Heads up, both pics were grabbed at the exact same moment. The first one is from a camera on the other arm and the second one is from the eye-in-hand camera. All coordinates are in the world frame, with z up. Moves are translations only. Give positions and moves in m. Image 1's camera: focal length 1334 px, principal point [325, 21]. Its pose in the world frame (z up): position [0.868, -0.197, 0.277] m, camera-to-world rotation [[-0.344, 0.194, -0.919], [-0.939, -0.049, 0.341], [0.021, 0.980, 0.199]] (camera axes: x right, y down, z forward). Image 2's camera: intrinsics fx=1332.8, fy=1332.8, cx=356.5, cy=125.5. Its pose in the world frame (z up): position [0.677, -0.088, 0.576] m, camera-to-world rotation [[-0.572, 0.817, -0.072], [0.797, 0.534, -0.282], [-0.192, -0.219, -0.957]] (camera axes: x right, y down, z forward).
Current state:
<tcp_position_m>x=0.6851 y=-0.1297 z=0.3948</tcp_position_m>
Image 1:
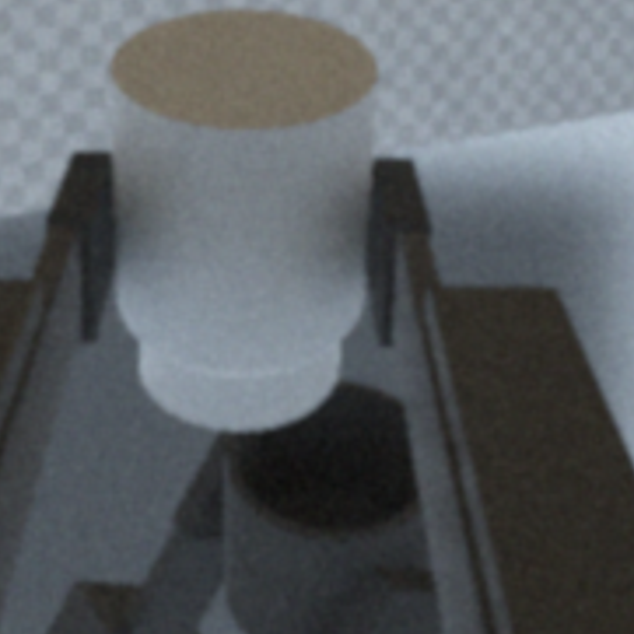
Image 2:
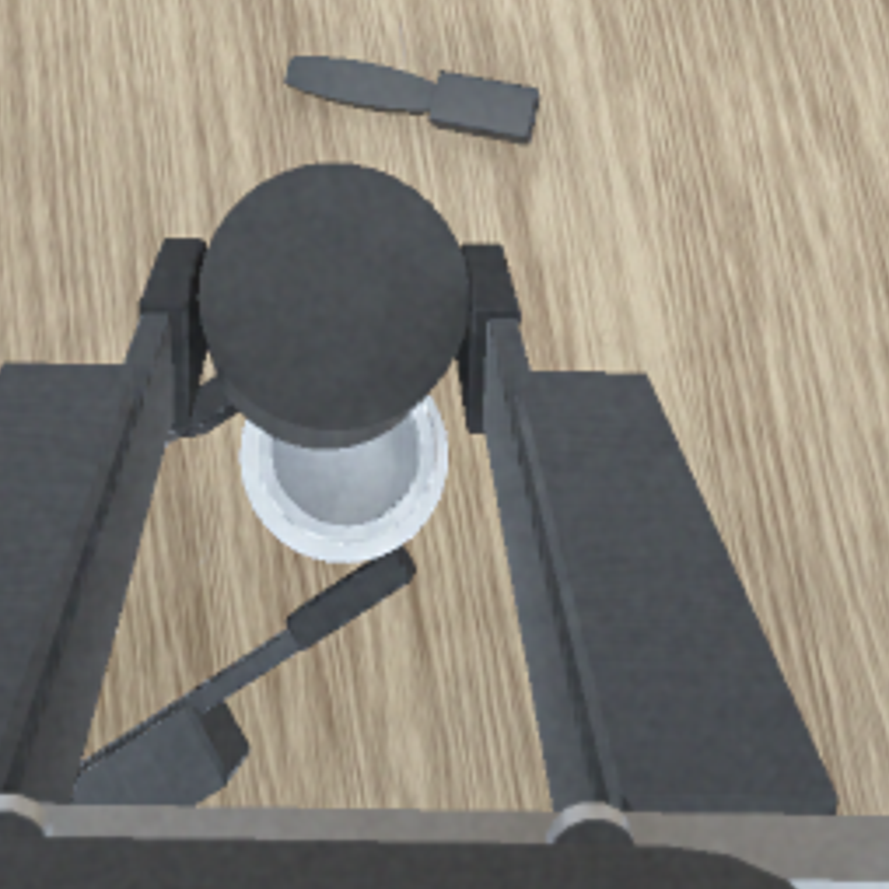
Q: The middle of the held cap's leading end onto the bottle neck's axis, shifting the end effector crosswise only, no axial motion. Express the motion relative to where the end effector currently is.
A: x=0.0102 y=0.0119 z=0.0004
